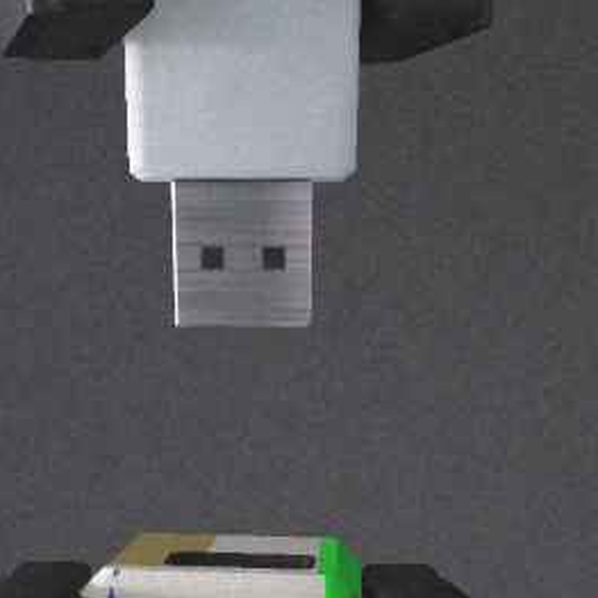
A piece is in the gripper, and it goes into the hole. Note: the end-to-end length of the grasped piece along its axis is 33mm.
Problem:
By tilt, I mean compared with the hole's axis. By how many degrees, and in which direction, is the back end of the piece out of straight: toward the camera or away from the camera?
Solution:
5°, toward the camera
